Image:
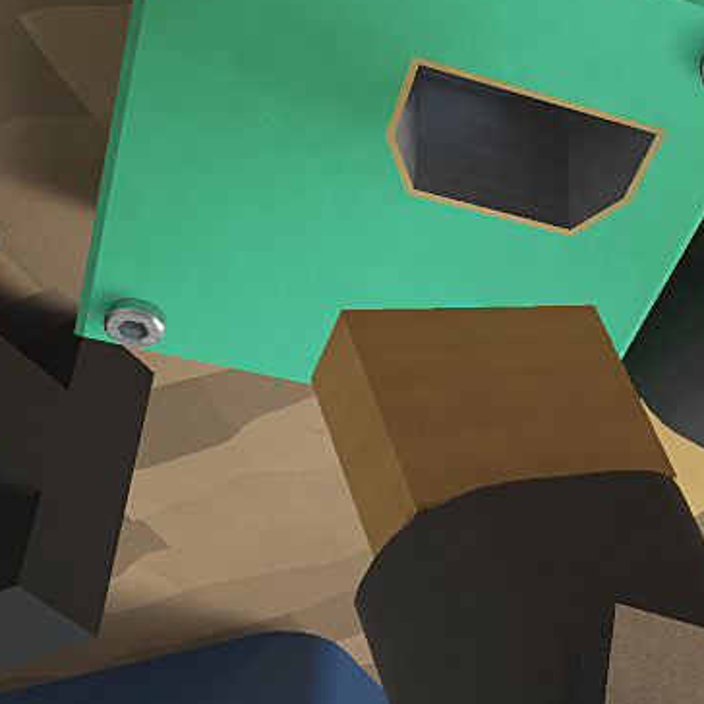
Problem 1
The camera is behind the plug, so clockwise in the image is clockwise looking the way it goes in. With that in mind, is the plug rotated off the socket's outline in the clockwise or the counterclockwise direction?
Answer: It's rotated off in the clockwise direction.
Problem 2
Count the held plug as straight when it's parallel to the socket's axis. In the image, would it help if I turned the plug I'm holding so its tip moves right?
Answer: Yes
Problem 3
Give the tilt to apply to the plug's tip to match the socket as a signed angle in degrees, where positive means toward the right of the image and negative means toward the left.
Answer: +20°
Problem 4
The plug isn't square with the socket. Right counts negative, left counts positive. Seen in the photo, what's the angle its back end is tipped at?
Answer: -20°
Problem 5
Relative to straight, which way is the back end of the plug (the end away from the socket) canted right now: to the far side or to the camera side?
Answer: Far side
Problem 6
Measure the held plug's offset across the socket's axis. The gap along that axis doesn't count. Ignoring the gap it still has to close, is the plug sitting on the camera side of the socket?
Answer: Yes
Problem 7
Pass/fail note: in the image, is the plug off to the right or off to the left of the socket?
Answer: Off to the left
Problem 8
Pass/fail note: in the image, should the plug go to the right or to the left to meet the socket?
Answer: To the right
